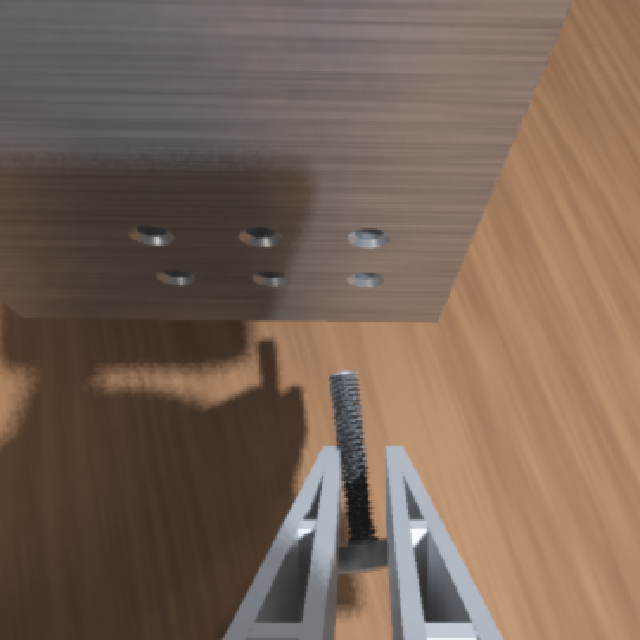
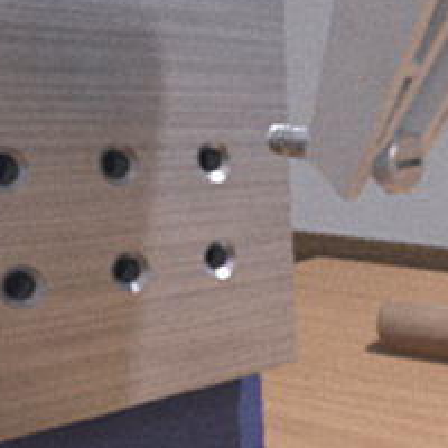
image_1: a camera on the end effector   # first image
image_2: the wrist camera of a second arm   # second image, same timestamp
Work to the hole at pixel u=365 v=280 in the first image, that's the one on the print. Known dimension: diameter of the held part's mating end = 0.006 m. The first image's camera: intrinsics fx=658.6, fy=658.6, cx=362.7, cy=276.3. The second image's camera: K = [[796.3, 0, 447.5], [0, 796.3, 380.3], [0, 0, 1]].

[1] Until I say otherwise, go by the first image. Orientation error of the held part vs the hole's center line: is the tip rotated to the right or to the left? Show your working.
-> Tip at (343,374)
30 mm back along its center line: (362,541)
If it were straight, that would be at (341,543)
The difference has a component of 21.5 px to the right
At about 5.7 px/mm, that's 21.5 / 5.7 = 3.8 mm
Its back end leans asin(3.8 / 30) = 7° that way, so its tip points to the left
Answer: Left
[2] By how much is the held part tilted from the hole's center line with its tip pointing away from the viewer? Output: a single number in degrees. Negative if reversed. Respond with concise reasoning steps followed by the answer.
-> If it were straight, the held part would be seen about 76° from end-on
It's seen about 80° from end-on
Its back end leans 80 - 76 = 4° away from the viewer, so its tip points toward the viewer
Answer: -4
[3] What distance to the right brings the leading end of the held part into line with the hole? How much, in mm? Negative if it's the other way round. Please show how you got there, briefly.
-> Tip at (343,374), hole at (365,280)
Gap along the axis ≈ 32.3 mm
Pushed straight in, it lands at (344,223)
Its miss has a component of 20.3 px to the left
Scale that way ≈ 4.31 px/mm
Offset = 20.3 / 4.31 = 4.7 mm
Answer: 4.7
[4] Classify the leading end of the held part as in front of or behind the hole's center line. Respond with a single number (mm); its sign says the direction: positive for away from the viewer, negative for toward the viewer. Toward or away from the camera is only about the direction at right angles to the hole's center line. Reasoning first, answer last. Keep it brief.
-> The first image: tip at (343,374), hole at (365,280)
The second image: tip at (277,139), hole at (219,258)
Let g be the gap along the axis, d the offset away from the first image's camera, and s the offset to the right in the first image
s ≈ -4.7 mm
In the first image it looks 18.0 mm out along the axis: 0.92 g + 0.38 d + 0.01 s = 18.0
In the second image it looks -27.0 mm across the axis (down is positive): 0.93 d - 0.36 s = -27.0
Solving: g = 32.4 mm, d = -30.9 mm
Answer: -30.9
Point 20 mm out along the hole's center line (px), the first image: (365,356)
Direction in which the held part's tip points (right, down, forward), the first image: [-0.12, -0.94, 0.32]
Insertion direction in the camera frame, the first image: [0.00, -0.92, 0.39]
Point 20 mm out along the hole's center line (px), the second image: (268,271)
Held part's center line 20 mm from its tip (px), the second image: (350,152)
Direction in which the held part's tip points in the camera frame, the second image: [-0.82, -0.28, 0.49]
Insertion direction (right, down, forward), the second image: [-0.75, -0.25, 0.61]
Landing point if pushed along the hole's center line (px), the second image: (191,131)
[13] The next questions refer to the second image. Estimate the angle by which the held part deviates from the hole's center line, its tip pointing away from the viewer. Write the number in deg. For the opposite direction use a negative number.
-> -8
